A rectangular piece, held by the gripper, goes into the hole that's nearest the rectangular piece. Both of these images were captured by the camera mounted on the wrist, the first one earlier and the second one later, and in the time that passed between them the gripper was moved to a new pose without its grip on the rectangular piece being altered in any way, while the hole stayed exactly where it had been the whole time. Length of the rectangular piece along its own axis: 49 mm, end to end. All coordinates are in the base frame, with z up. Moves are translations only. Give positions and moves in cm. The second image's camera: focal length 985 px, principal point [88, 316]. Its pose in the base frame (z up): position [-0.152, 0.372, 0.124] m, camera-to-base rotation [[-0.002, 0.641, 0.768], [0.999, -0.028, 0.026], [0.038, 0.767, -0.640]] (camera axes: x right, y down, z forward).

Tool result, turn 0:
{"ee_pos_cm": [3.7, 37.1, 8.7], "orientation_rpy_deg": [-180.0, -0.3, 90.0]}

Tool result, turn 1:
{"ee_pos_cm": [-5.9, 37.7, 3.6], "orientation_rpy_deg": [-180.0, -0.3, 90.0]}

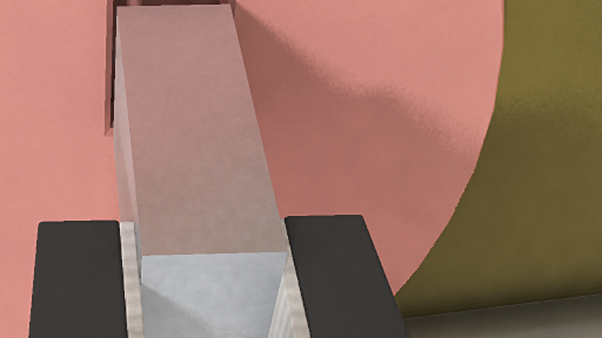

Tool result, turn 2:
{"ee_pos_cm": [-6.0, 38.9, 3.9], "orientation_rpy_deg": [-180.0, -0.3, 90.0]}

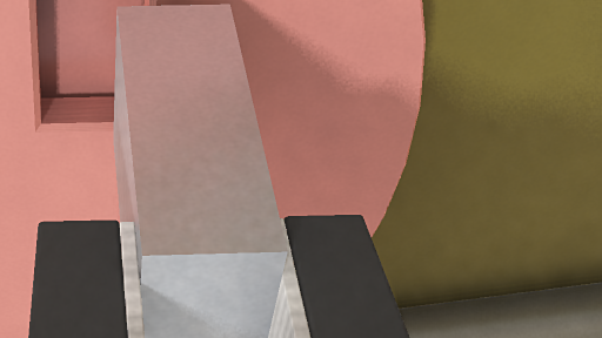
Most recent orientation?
[-180.0, -0.3, 90.0]

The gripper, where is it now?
[-6.0, 38.9, 3.9]

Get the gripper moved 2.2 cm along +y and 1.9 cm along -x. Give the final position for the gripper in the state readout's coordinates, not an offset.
[-7.9, 41.1, 3.9]
